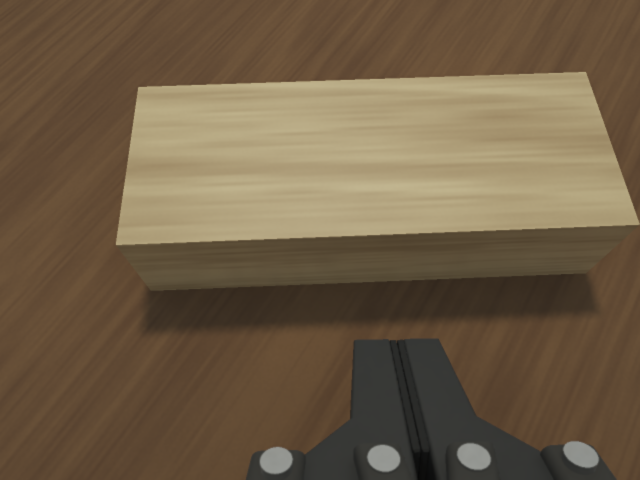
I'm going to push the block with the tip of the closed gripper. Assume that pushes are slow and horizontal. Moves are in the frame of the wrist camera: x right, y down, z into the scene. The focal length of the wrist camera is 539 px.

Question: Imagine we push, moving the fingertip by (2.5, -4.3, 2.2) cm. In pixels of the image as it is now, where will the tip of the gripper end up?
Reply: (486, 164)

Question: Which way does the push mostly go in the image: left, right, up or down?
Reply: up

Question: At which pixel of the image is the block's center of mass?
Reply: (366, 182)

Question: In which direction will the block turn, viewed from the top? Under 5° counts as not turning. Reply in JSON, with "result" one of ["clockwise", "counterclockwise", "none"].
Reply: {"result": "counterclockwise"}

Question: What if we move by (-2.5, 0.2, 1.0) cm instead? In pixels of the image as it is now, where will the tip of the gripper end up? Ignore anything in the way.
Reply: (272, 362)

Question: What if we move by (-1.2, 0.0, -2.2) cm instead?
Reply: (339, 398)
